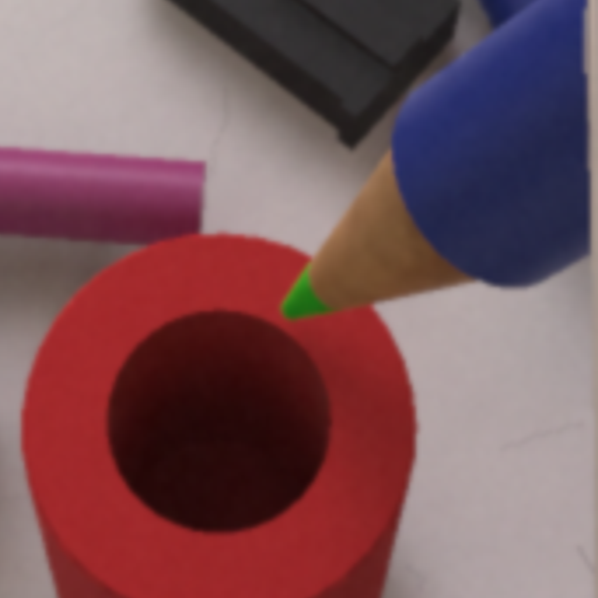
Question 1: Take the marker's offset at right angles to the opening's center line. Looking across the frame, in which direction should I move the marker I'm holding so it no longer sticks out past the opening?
To the left.
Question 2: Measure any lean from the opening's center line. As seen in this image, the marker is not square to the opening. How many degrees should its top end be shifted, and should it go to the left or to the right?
29.8 degrees, to the left
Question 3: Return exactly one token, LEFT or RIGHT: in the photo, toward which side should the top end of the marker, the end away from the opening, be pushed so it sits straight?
LEFT
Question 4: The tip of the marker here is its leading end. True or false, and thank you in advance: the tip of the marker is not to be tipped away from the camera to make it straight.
False
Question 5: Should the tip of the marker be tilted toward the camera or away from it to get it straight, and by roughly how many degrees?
Away from the camera, 3.8°
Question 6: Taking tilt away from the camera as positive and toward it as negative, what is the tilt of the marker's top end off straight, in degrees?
+3.8°
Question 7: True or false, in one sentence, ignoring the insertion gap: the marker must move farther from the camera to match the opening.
False, it must not move farther from the camera.
